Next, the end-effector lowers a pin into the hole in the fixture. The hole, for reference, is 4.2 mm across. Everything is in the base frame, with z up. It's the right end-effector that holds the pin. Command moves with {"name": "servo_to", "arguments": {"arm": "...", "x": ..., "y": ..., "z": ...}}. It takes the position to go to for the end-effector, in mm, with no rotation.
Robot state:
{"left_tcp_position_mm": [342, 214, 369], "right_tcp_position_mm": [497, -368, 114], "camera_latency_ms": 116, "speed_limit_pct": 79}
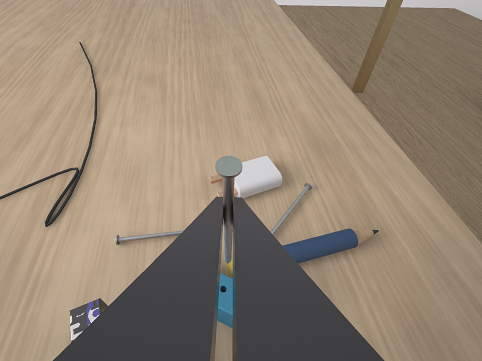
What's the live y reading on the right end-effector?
-368 mm
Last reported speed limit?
79%
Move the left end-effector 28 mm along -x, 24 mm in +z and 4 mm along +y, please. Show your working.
Now at [342, 214, 369]
Move by [-28, 4, 24]
x: 342 - 28 = 314
y: 214 + 4 = 218
z: 369 + 24 = 393
Answer: {"name": "servo_to", "arguments": {"arm": "left", "x": 314, "y": 218, "z": 393}}
